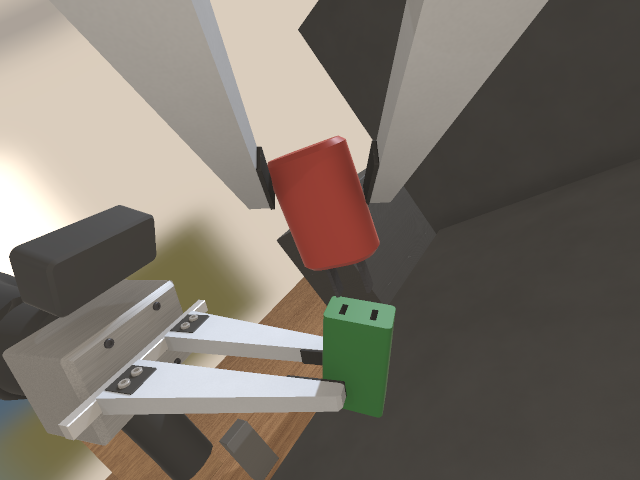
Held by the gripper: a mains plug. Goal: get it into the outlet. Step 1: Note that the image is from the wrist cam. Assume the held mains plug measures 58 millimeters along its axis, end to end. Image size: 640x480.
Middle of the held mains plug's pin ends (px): x=355, y=291
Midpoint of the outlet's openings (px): x=358, y=312
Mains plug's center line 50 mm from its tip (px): x=310, y=170
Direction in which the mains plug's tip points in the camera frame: [0.34, 0.89, 0.29]
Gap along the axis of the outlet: 10.9 mm
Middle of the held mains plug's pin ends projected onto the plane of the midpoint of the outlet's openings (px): x=353, y=314
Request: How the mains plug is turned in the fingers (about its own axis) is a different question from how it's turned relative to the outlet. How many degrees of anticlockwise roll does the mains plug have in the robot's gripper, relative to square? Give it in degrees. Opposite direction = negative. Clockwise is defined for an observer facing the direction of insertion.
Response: -20
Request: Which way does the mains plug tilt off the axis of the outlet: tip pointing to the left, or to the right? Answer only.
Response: Right
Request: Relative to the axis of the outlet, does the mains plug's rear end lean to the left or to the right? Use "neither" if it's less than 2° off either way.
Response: Left
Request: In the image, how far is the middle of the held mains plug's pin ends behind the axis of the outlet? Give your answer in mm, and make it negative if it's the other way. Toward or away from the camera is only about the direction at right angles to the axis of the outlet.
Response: -2.1
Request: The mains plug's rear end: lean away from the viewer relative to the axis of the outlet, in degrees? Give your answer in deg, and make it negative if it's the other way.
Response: 3
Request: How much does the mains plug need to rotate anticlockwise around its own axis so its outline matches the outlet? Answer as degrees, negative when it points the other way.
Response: 1
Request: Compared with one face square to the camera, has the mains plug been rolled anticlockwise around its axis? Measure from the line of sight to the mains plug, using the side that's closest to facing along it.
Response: No
